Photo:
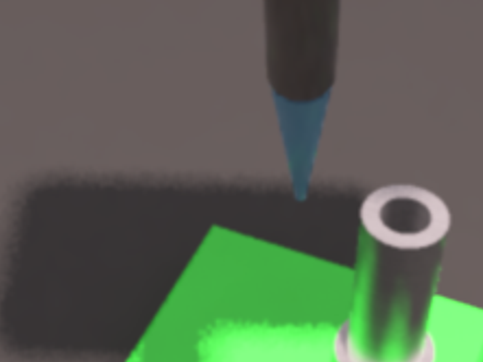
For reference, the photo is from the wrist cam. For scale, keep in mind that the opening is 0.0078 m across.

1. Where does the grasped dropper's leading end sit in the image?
[300, 196]

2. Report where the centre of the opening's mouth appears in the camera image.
[405, 215]

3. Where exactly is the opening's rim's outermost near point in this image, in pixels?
[404, 234]

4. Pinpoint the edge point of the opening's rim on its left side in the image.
[379, 212]

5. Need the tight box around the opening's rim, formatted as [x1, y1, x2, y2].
[379, 197, 431, 234]

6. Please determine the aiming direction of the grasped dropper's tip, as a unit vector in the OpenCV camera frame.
[-0.03, 0.38, 0.92]

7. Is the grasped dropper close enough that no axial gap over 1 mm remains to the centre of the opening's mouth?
No

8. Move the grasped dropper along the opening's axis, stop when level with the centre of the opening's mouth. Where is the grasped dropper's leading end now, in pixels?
[297, 256]

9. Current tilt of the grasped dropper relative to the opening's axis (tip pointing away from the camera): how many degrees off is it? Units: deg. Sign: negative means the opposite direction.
21

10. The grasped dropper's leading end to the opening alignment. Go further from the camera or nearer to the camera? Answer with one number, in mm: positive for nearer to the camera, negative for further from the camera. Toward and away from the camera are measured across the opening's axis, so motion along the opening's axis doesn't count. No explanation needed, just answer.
-10.3

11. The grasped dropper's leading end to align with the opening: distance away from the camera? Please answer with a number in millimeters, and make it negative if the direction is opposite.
10.3
